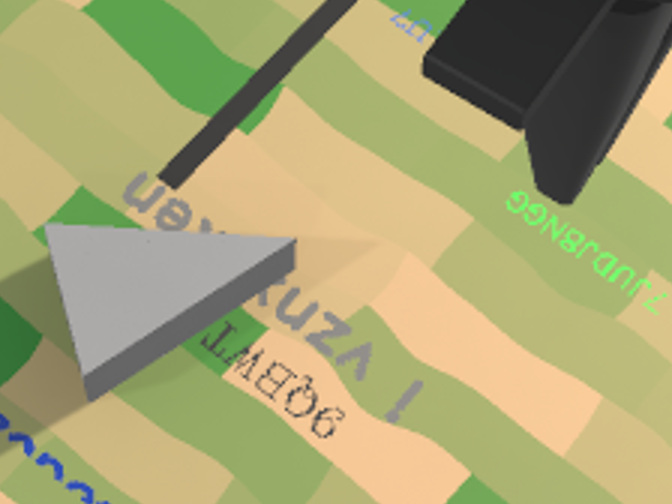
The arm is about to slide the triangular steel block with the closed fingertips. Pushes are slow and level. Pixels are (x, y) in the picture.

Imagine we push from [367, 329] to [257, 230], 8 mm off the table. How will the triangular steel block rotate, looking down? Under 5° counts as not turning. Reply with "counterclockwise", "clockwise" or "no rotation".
counterclockwise
